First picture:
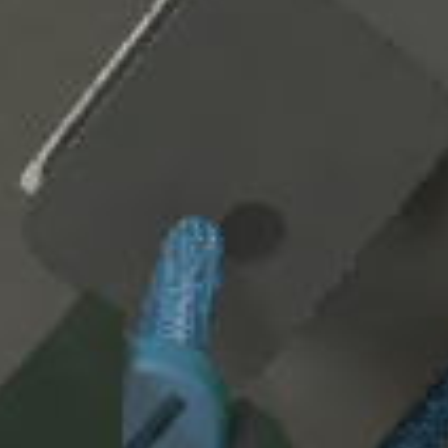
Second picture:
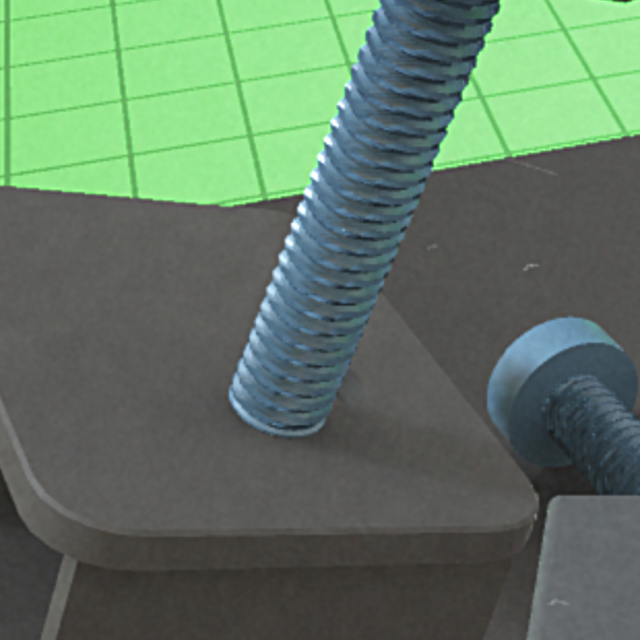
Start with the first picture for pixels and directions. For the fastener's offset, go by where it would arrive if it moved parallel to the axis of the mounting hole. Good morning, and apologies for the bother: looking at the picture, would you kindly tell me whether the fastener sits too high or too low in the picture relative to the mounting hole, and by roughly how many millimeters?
Too low, by 2 mm
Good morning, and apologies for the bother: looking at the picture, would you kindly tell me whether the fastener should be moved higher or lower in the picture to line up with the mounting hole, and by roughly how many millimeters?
Higher, by 2 mm
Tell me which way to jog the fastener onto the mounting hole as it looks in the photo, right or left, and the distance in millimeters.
Right, 10 millimeters
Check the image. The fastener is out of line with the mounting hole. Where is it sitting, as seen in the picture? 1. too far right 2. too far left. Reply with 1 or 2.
2
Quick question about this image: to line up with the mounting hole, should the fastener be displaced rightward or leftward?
It should be displaced rightward.
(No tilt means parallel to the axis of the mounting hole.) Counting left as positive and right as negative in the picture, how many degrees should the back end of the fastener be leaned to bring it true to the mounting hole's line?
-7°
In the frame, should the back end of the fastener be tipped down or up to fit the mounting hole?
up
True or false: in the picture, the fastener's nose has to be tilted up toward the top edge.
False
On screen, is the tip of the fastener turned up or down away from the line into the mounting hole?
up
